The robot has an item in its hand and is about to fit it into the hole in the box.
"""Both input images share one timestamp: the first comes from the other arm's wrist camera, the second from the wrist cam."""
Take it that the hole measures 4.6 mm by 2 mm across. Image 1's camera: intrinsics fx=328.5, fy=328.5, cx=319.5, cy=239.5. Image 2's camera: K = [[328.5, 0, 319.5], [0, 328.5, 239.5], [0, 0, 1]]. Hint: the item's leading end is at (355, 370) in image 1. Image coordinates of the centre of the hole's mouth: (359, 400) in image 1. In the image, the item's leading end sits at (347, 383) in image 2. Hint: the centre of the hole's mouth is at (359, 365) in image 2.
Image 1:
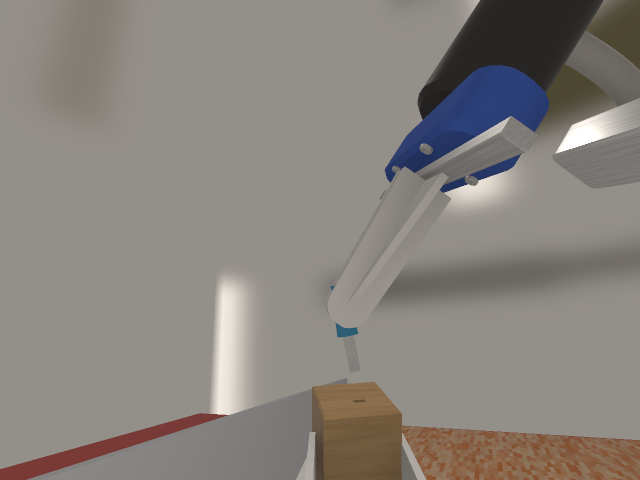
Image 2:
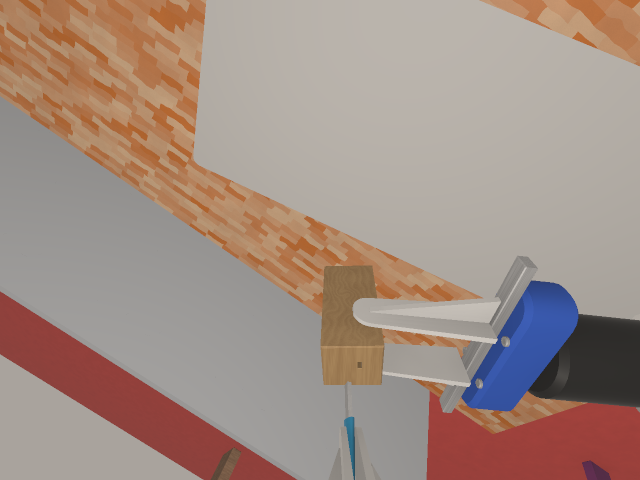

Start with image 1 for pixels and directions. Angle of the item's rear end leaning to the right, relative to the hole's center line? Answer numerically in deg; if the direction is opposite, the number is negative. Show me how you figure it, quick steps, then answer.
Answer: Tip at (355, 370)
10 mm back along its center line: (350, 347)
If it were straight, that would be at (354, 346)
The difference has a component of 4.6 px to the left
At about 2.41 px/mm, that's 4.6 / 2.41 = 1.9 mm
Its rear end leans asin(1.9 / 10) = 11° that way, so its tip points to the right
Answer: -11
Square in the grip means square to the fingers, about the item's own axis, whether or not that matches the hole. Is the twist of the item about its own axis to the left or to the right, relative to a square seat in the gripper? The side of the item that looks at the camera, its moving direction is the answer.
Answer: Left
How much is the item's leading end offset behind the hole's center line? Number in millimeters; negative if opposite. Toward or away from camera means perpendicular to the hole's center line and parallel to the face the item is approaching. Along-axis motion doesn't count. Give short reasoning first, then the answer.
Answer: Image 1: tip at (355, 370), hole at (359, 400)
Image 2: tip at (347, 383), hole at (359, 365)
Let g be the gap along the axis, d the offset away from image 1's camera, and s the offset to the right in image 1
s ≈ -1.5 mm
In image 1 it looks 11.1 mm out along the axis: 0.92 g + 0.4 d = 11.1
In image 2 it looks -5.9 mm across the axis (right is positive): -0.95 d + 0.32 s = -5.9
Solving: g = 9.6 mm, d = 5.7 mm
Answer: +5.7
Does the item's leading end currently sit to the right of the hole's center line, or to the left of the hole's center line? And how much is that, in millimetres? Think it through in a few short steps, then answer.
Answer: Tip at (355, 370), hole at (359, 400)
Gap along the axis ≈ 9.7 mm
Pushed straight in, it lands at (355, 394)
Its miss has a component of 3.8 px to the left
Scale that way ≈ 2.48 px/mm
Offset = 3.8 / 2.48 = 1.5 mm
Answer: Left, 1.5 mm
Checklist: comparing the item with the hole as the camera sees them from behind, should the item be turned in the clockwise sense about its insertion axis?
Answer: No
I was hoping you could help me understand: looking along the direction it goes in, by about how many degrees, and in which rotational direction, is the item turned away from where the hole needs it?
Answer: 16° clockwise
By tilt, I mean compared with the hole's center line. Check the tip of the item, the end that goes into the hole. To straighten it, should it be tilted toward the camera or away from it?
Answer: Toward the camera
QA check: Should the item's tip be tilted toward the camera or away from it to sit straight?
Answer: The tip should be tilted 3° toward the camera.
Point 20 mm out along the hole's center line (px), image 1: (358, 349)
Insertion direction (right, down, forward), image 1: [0.00, 1.00, -0.04]
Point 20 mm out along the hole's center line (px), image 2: (362, 405)
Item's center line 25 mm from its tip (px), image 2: (350, 446)
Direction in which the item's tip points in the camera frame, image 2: [0.03, -0.70, 0.72]
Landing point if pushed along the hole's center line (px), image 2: (347, 365)
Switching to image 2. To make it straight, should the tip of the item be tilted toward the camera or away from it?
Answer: The tip should be tilted 11° away from the camera.
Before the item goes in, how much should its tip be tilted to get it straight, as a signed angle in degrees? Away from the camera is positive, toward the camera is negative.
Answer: +11°
